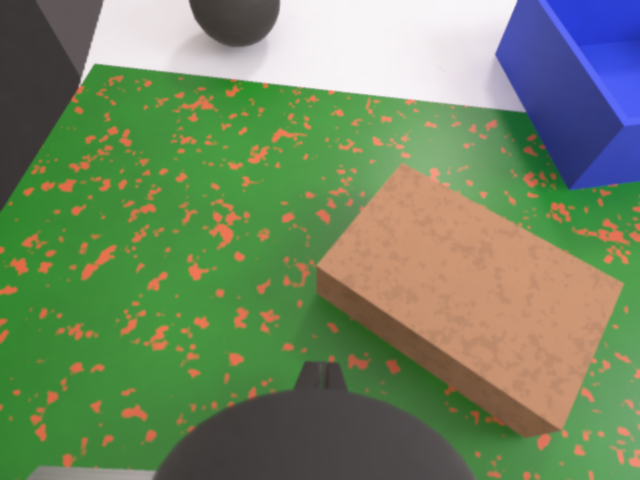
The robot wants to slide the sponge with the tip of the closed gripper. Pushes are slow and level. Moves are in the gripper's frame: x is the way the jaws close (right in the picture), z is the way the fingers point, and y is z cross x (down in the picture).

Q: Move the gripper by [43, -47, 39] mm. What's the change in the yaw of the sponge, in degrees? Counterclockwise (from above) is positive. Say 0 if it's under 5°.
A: -36

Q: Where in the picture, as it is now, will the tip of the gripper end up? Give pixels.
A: [419, 236]

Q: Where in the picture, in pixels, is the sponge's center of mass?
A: [458, 288]

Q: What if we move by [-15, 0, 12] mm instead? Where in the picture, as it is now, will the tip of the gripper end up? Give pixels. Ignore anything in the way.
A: [287, 354]

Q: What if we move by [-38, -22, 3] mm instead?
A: [226, 307]

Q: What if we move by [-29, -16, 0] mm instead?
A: [247, 326]

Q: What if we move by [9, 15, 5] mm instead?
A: [342, 398]
